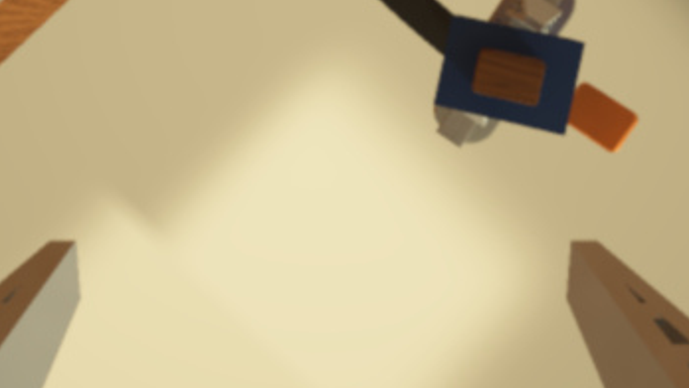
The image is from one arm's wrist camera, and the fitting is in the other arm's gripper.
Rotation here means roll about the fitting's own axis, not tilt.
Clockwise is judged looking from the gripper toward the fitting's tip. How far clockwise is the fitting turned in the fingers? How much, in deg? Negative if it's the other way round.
21.2
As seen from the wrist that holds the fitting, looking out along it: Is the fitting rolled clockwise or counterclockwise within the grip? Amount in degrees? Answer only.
21.2° clockwise
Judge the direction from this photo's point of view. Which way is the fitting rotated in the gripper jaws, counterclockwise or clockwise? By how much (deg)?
21.2° counterclockwise
